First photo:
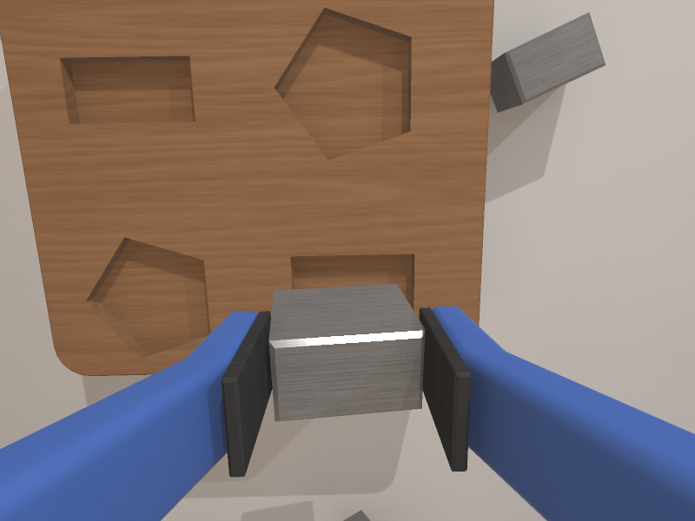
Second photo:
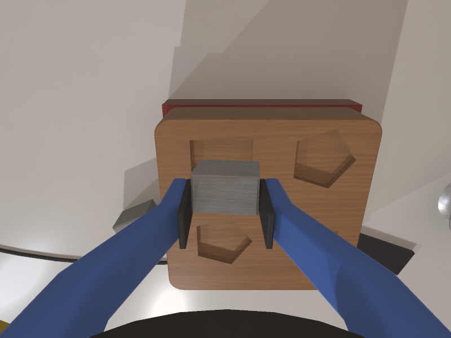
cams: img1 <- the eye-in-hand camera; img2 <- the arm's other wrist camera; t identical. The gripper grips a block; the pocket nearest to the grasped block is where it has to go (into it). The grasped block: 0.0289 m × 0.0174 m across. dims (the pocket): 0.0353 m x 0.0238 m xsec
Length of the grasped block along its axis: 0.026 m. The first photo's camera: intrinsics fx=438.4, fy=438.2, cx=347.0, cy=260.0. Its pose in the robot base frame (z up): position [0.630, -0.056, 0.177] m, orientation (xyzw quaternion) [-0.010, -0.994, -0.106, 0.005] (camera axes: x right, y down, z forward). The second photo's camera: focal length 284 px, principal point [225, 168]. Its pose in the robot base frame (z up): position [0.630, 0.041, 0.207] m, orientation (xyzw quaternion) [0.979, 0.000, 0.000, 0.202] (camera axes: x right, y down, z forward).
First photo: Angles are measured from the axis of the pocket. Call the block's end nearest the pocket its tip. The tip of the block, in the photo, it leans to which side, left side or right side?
left
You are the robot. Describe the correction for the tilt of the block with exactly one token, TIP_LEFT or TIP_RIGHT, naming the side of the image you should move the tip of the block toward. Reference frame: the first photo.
TIP_RIGHT
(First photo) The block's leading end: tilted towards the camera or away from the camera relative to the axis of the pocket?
towards
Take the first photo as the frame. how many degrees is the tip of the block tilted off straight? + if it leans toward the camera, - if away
+6.3°
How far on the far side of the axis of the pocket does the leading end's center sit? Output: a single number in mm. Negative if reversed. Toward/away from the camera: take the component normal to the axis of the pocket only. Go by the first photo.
-0.6
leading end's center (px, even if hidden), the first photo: [336, 318]
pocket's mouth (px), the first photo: [353, 295]
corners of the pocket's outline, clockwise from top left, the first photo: [290, 256], [414, 253], [413, 332], [294, 335]
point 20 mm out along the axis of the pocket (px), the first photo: [355, 318]
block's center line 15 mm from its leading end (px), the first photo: [343, 350]
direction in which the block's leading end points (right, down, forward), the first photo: [-0.12, -0.31, 0.94]
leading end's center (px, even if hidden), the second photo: [230, 176]
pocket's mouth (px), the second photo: [221, 159]
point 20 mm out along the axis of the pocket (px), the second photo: [221, 174]
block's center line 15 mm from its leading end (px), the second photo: [227, 186]
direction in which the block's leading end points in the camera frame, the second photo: [0.11, -0.29, 0.95]
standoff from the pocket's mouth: 21.2 mm
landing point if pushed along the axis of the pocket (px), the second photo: [229, 160]
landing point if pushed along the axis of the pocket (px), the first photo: [337, 293]
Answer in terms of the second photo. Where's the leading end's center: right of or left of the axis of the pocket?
right
